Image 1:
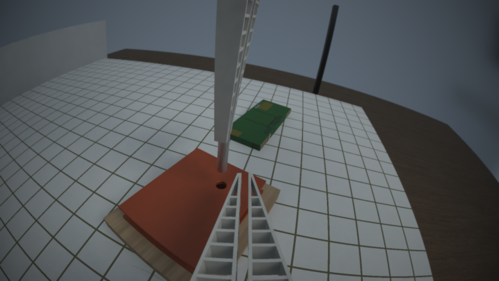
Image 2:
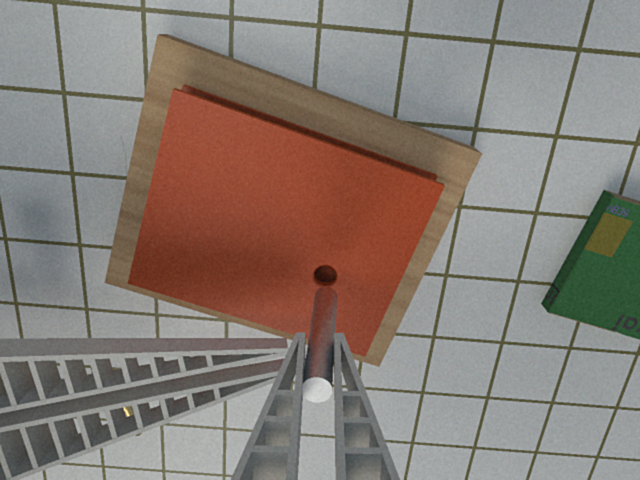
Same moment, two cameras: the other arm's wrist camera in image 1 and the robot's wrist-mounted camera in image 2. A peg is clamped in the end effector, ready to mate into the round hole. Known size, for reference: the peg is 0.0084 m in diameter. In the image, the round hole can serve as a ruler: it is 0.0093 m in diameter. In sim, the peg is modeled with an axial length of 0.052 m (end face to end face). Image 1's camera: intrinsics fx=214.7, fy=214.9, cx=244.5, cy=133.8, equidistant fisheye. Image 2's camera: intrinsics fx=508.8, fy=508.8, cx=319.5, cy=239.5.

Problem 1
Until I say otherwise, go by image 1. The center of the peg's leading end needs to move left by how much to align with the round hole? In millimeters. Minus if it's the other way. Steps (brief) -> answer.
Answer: Tip at (221, 169), round hole at (221, 184)
Gap along the axis ≈ 18.0 mm
Pushed straight in, it lands at (220, 184)
Its miss has a component of 0.8 px left
Scale that way ≈ 1.15 px/mm
Offset = 0.8 / 1.15 = 0.7 mm
So: -0.7

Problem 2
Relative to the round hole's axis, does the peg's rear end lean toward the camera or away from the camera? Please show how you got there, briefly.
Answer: If it were straight, the peg would be seen about 48° from end-on
It's seen about 46° from end-on
Its rear end leans 48 - 46 = 2° toward the camera, so its tip points away from the camera
So: toward

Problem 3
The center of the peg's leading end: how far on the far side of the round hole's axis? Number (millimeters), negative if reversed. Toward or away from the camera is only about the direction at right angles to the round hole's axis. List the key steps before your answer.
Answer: Image 1: tip at (221, 169), round hole at (221, 184)
Image 2: tip at (325, 296), round hole at (325, 276)
Let g be the gap along the axis, d the offset away from image 1's camera, and s the offset to the right in image 1
s ≈ -0.7 mm
In image 1 it looks 12.9 mm out along the axis: 0.7 g + 0.72 d = 12.9
In image 2 it looks 0.3 mm across the axis (right is positive): 0.98 d + 0.19 s = 0.3
Solving: g = 18.0 mm, d = 0.4 mm
So: 0.4
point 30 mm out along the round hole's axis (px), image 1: (223, 158)
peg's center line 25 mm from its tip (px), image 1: (223, 145)
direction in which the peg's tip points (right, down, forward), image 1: [-0.12, 0.82, 0.56]
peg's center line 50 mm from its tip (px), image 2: (317, 384)
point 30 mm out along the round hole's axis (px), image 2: (324, 315)
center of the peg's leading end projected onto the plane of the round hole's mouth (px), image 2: (326, 274)

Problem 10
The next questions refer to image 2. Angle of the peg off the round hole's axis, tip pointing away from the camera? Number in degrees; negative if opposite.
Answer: 0

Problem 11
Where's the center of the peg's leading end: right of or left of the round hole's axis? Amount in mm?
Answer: right, 0.3 mm
